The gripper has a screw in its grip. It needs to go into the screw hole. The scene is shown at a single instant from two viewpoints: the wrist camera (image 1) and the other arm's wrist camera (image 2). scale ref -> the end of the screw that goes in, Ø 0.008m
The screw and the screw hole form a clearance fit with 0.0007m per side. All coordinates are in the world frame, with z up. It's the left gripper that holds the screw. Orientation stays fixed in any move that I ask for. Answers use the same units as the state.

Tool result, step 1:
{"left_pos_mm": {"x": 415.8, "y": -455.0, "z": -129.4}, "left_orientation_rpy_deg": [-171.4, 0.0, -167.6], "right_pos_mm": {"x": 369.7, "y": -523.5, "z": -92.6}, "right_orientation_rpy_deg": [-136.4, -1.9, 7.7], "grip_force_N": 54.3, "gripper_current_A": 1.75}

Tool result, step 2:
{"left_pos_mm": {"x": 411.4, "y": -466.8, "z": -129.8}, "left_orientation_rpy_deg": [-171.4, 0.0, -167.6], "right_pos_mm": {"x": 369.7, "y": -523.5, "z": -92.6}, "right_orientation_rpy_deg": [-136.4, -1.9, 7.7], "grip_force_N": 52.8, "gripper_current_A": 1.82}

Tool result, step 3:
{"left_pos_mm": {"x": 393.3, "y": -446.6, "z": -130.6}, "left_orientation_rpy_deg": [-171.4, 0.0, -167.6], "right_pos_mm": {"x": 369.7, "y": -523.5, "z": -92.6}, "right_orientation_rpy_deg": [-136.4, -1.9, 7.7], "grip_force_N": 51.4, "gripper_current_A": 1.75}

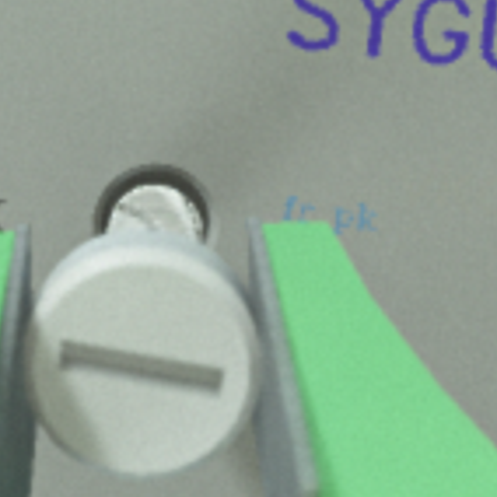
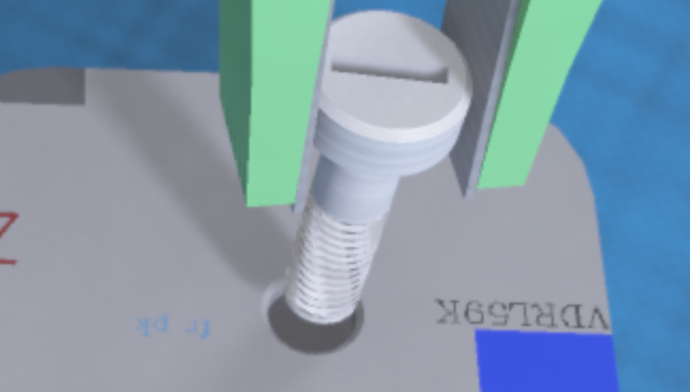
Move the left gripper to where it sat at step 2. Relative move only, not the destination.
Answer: {"x": 18.1, "y": -20.2, "z": 0.8}
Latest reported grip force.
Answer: 51.4 N
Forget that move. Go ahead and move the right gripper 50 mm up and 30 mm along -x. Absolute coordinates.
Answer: {"x": 339.7, "y": -523.5, "z": -42.6}
